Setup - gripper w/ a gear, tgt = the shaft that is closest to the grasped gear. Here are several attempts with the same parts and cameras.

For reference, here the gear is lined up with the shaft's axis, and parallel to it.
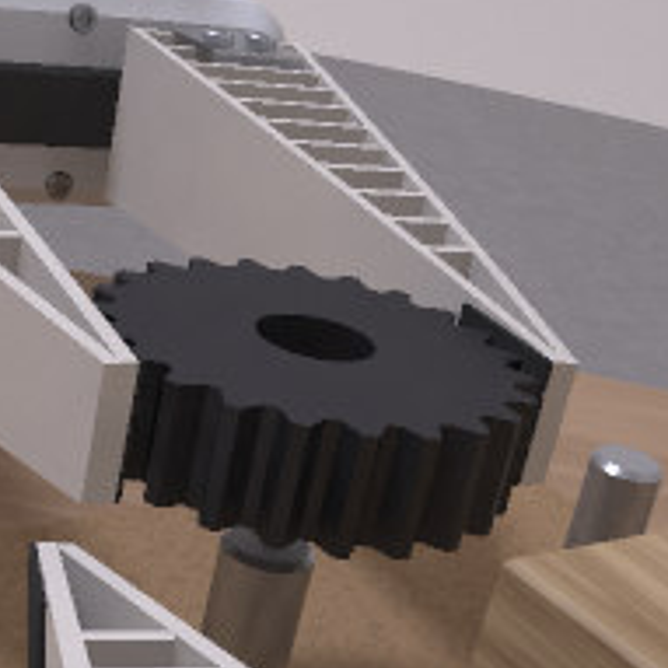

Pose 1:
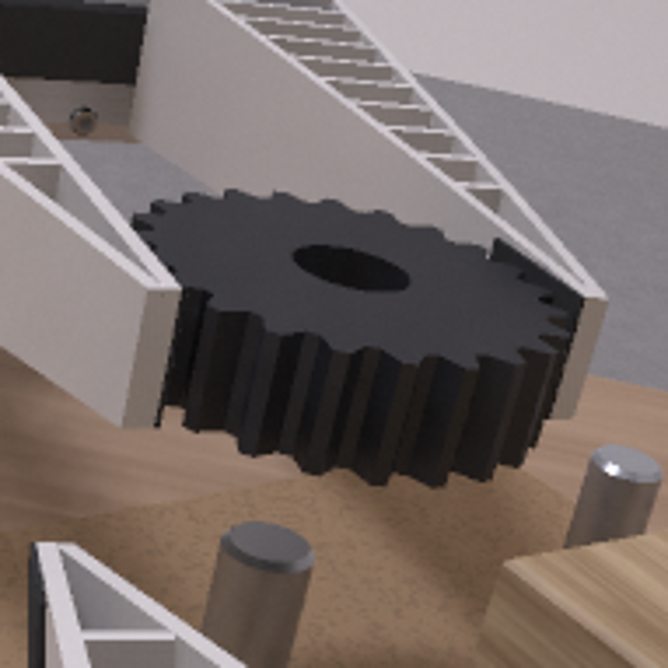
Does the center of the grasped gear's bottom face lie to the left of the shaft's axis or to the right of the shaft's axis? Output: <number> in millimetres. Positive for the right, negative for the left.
1.9
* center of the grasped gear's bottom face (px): (325, 377)
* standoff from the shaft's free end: 17.6 mm

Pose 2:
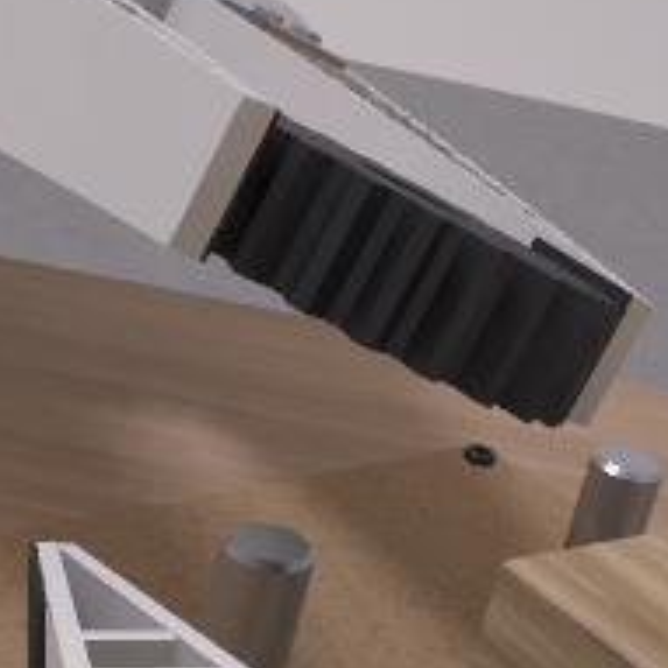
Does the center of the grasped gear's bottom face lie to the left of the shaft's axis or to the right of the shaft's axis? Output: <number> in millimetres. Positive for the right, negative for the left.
3.0
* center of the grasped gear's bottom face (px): (354, 304)
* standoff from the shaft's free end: 28.9 mm

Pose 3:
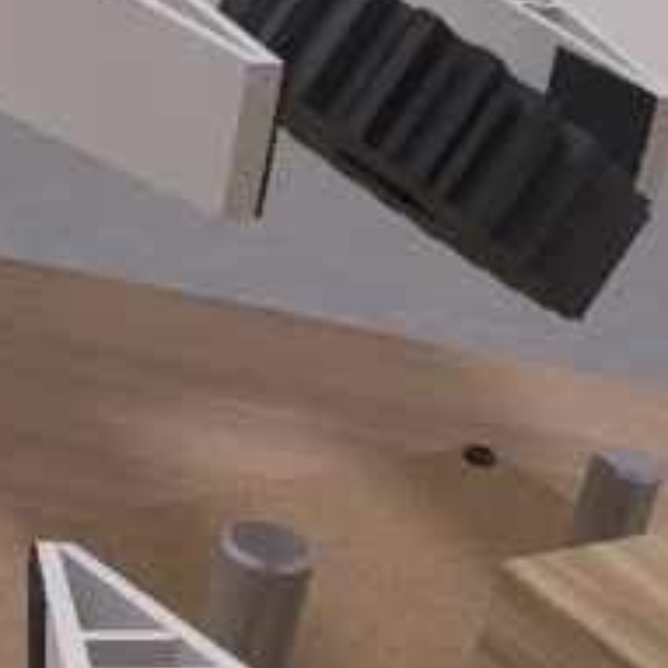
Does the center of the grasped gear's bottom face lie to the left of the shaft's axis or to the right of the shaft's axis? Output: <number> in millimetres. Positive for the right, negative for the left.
3.5
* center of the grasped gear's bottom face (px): (384, 183)
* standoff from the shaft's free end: 39.8 mm

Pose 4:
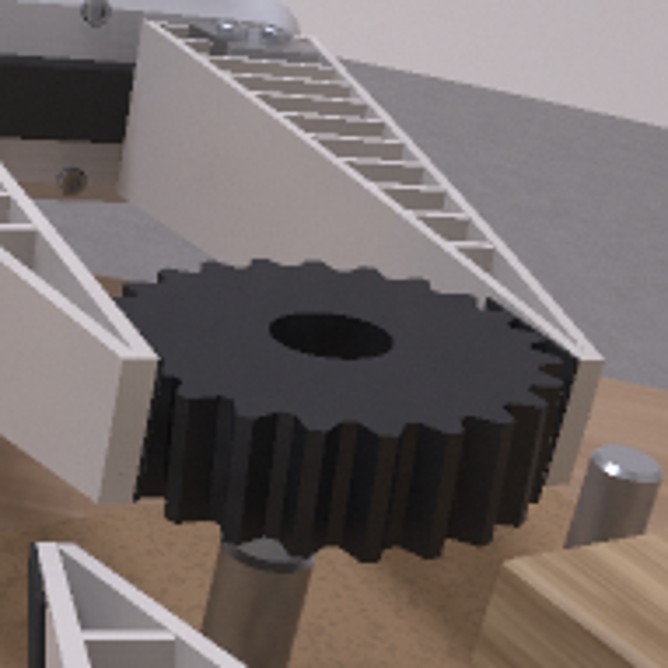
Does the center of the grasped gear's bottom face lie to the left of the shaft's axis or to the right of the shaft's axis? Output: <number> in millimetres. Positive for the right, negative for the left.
2.6
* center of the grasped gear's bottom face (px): (316, 449)
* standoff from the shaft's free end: 12.8 mm

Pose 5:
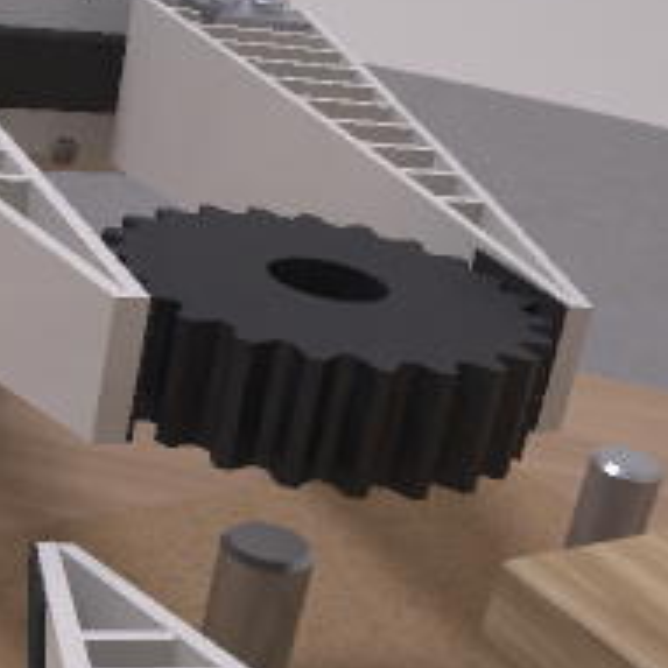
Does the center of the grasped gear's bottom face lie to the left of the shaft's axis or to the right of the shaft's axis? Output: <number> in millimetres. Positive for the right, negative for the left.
0.0
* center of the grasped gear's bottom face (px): (303, 393)
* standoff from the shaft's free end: 17.1 mm

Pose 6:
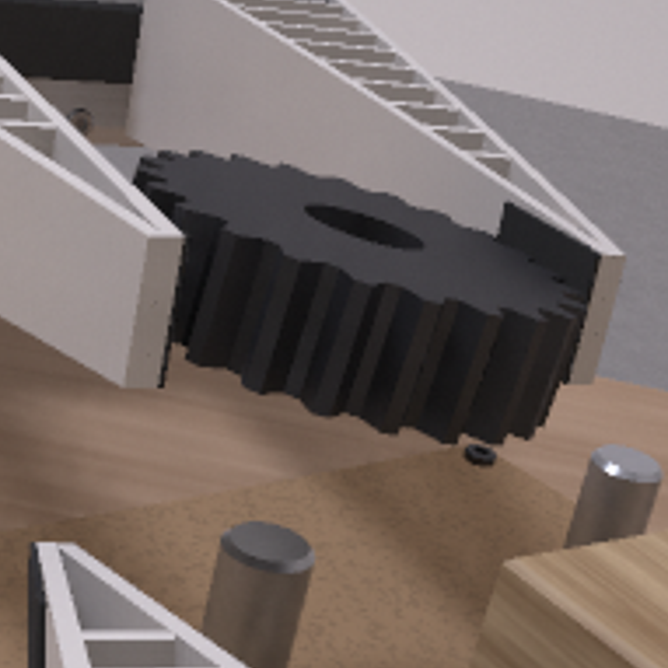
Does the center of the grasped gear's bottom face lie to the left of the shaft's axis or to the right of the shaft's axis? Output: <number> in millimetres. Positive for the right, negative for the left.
1.3
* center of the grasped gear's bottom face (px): (327, 342)
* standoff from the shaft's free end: 23.2 mm

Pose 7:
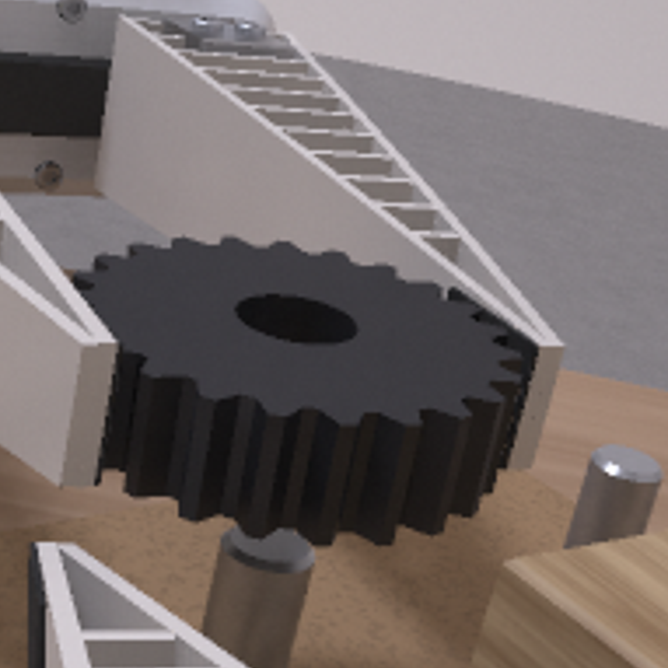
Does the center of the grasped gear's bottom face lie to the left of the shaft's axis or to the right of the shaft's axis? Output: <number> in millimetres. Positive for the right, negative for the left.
-1.9
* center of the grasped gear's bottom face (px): (276, 429)
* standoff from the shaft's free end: 12.8 mm
